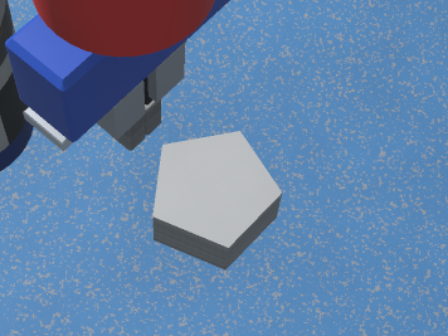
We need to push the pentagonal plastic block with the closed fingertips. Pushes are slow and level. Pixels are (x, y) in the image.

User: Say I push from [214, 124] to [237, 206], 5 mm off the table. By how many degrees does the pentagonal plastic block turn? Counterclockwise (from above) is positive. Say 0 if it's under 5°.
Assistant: -35
